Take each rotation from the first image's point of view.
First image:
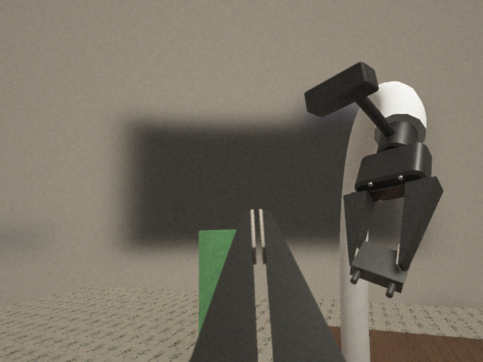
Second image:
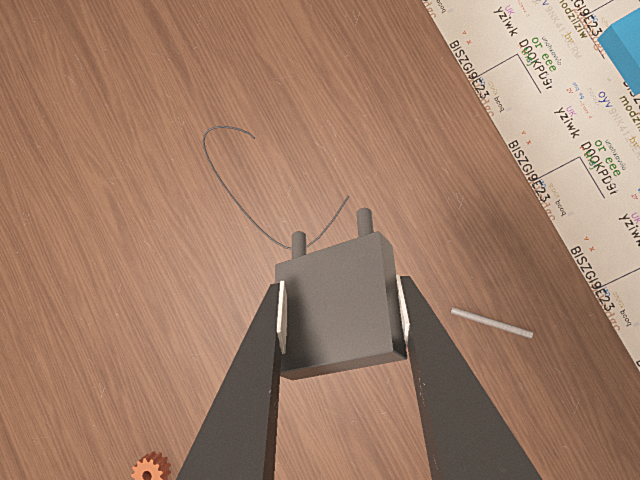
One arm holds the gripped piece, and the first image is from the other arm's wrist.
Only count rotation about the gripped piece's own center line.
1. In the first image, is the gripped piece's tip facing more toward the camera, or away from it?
Toward
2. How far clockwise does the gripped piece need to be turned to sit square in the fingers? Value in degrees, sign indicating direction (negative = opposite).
-28
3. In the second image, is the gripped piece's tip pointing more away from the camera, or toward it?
Away
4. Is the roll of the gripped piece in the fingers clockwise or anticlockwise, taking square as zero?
Clockwise
